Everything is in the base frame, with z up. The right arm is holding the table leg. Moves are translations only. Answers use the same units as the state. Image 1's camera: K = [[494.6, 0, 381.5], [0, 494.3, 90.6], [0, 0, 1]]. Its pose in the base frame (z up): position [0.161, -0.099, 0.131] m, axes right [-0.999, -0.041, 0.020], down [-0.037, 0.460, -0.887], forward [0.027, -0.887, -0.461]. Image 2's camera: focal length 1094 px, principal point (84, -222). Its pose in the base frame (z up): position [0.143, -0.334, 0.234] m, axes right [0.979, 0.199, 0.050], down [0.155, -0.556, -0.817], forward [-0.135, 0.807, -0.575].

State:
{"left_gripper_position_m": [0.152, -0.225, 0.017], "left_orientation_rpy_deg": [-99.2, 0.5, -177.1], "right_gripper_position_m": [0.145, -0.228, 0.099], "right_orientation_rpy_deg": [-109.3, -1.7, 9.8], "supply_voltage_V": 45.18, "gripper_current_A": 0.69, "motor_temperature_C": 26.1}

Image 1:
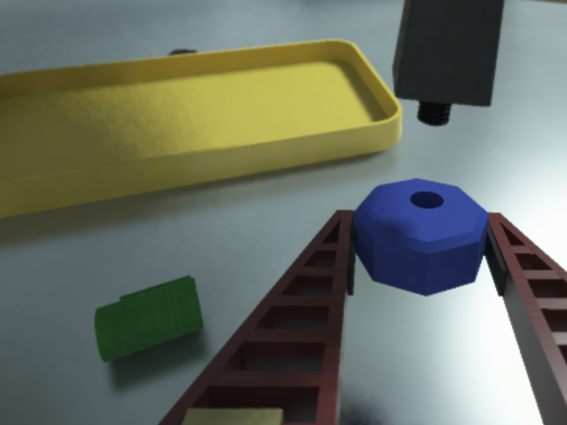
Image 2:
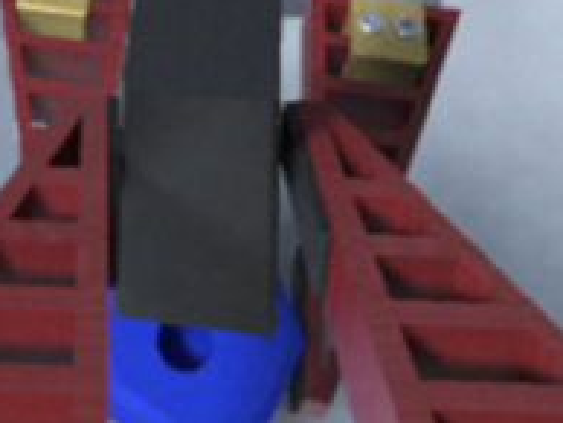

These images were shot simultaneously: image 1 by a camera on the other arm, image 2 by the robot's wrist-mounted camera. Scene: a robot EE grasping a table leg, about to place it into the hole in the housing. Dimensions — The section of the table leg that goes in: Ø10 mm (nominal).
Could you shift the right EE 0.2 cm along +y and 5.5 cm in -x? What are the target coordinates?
[0.090, -0.226, 0.099]
